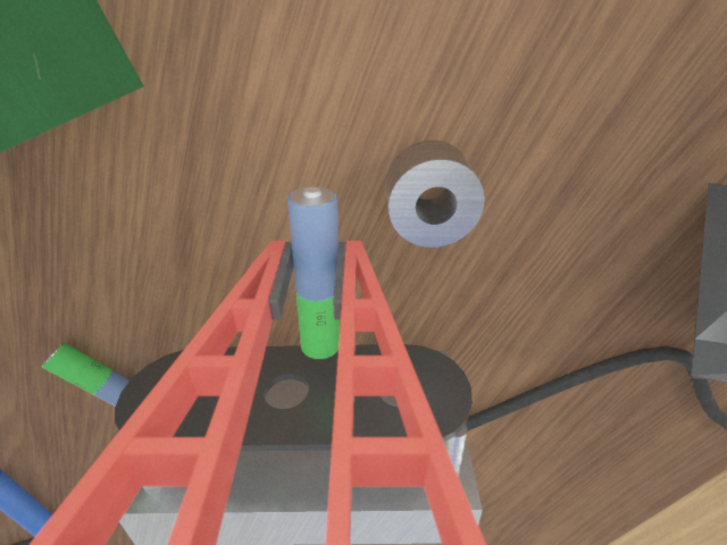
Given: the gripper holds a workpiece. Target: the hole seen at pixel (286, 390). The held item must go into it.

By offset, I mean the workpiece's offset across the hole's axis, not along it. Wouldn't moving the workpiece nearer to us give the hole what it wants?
Yes

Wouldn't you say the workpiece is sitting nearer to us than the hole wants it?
No

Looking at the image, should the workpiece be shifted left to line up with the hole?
Yes

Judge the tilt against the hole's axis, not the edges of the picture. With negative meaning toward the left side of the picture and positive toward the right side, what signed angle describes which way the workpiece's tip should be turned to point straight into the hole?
+2.1°

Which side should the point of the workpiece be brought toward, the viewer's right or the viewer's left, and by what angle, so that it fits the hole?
The viewer's right, 2.1°
